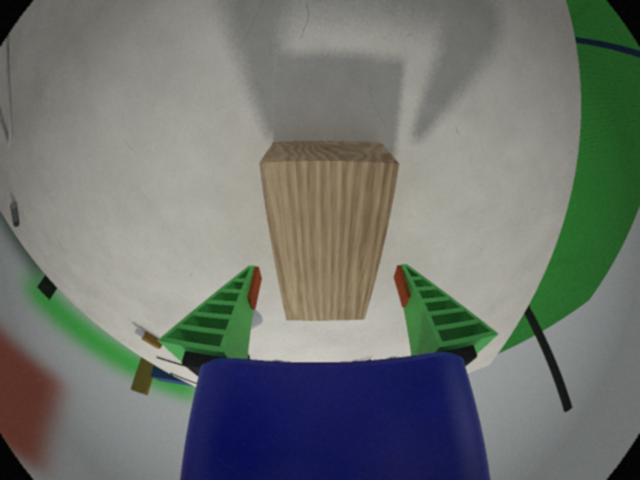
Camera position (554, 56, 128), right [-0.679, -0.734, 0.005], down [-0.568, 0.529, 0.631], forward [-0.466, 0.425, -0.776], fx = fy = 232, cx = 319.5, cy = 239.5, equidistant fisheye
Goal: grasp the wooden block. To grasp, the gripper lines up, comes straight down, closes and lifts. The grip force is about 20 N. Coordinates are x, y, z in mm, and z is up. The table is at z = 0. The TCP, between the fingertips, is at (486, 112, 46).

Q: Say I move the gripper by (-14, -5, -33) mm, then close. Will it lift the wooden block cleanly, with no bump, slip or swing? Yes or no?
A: No

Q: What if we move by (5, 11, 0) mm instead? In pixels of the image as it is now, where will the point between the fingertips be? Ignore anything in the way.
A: (306, 277)

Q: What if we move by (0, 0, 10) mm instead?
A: (329, 286)
